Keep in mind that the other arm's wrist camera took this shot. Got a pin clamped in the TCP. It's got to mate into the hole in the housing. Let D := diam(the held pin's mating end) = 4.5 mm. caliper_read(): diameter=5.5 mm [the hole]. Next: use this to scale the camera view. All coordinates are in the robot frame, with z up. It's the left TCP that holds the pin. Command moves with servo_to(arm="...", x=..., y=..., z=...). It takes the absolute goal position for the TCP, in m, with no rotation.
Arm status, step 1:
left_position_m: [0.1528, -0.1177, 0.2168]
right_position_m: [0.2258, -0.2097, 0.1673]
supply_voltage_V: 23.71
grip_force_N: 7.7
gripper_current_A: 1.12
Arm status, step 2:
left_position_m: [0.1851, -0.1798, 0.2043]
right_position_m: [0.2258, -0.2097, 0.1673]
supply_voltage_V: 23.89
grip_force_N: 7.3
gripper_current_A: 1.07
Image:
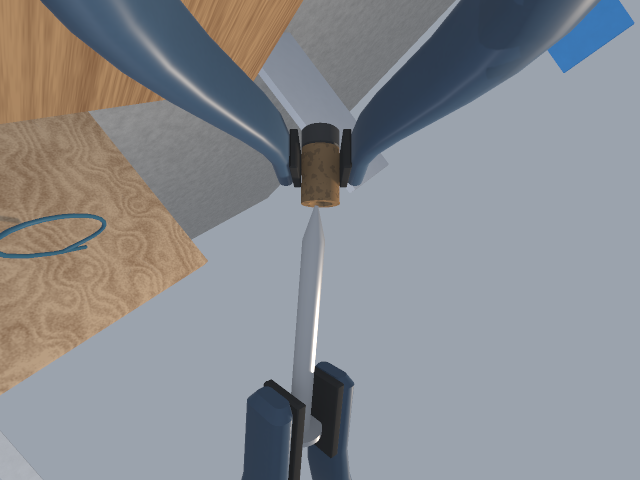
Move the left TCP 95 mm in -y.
servo_to(arm="left", x=0.1851, y=-0.2748, z=0.2043)
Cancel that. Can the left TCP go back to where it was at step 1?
servo_to(arm="left", x=0.1528, y=-0.1177, z=0.2168)
